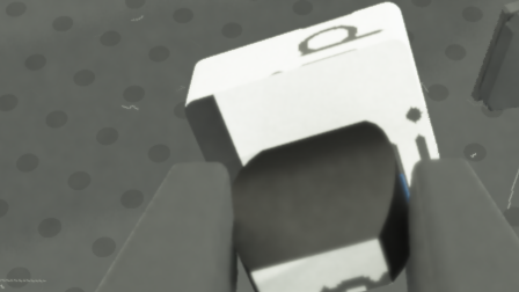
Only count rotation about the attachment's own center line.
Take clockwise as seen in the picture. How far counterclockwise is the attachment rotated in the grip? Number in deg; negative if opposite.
17
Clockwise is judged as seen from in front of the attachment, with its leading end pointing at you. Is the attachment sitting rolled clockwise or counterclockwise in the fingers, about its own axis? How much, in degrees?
clockwise, 17 degrees
